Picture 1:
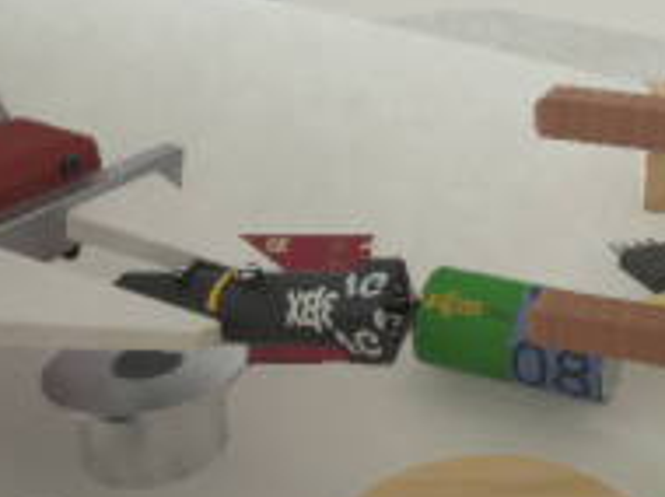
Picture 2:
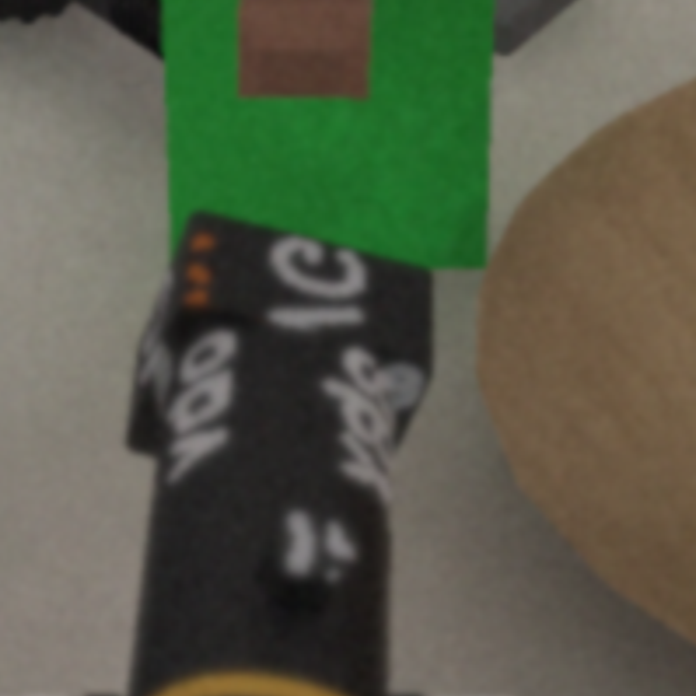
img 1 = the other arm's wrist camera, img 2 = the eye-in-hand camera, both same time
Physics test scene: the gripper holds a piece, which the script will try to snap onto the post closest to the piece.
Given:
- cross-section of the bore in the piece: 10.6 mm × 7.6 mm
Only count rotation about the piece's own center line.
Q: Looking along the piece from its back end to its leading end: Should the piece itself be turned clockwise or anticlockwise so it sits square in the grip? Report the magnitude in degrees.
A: Anticlockwise, 18°
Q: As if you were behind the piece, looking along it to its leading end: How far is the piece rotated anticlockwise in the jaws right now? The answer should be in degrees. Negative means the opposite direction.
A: -18
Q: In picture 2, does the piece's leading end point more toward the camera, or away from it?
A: Away
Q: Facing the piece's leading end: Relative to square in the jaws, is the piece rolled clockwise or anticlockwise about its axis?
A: Anticlockwise
